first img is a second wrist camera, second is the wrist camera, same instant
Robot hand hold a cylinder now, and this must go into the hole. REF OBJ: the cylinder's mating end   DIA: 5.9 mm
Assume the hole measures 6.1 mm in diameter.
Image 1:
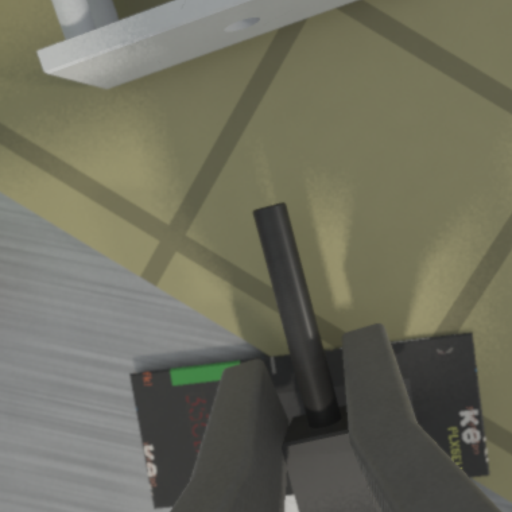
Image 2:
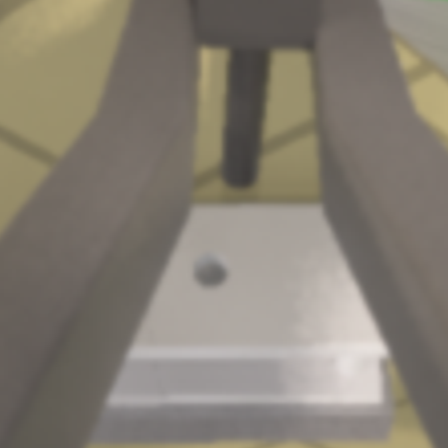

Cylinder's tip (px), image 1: (268, 206)
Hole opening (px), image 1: (242, 24)
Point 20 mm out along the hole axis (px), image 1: (280, 143)
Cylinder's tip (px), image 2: (239, 173)
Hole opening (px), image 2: (210, 270)
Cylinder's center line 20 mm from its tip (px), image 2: (246, 93)
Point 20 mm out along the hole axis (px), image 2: (206, 208)
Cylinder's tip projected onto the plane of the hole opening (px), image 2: (242, 266)
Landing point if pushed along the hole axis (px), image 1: (212, 36)

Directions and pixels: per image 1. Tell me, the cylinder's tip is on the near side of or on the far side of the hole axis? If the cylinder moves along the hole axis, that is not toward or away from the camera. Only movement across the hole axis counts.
Far side

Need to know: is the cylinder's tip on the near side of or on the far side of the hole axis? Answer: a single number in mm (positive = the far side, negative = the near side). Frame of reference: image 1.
1.4

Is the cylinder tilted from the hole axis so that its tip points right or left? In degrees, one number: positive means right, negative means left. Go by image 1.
3

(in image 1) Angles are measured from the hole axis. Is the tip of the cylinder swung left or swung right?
It's swung right.
